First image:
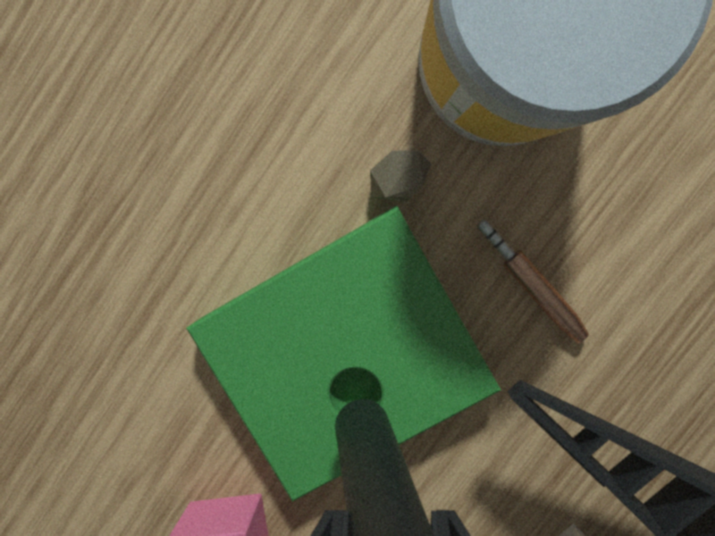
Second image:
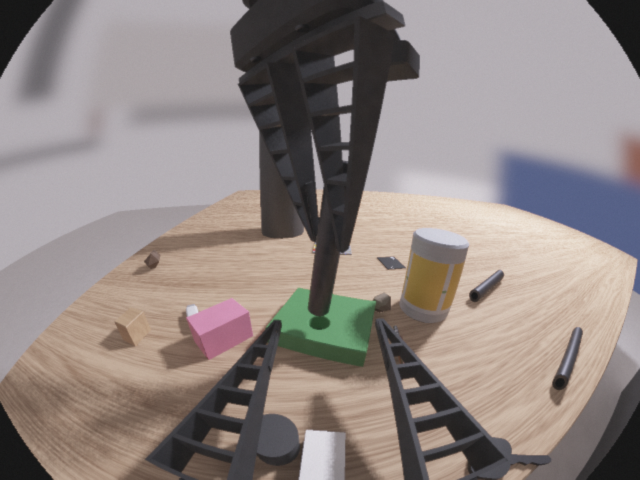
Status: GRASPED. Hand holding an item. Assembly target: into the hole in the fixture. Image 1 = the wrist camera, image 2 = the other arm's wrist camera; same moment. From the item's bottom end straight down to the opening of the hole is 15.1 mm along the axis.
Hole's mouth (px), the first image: (355, 394)
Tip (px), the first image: (362, 425)
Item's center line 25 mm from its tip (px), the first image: (372, 466)
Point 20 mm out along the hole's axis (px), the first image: (351, 420)
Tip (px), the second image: (318, 308)
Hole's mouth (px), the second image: (319, 322)
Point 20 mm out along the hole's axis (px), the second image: (319, 299)
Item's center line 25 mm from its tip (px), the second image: (323, 277)
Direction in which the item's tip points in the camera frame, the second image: [-0.13, 0.91, 0.41]
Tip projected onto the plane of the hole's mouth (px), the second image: (317, 326)
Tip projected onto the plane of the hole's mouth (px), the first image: (363, 405)
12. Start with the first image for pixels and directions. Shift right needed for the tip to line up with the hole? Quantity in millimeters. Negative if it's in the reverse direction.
-3
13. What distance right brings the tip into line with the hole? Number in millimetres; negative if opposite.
-3
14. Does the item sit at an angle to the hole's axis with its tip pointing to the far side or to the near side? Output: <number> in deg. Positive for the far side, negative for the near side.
1
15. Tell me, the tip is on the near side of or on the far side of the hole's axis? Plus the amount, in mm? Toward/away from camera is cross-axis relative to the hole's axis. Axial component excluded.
3 mm to the far side
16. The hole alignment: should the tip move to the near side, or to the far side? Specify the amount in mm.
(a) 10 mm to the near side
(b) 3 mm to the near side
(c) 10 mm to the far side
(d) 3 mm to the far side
b
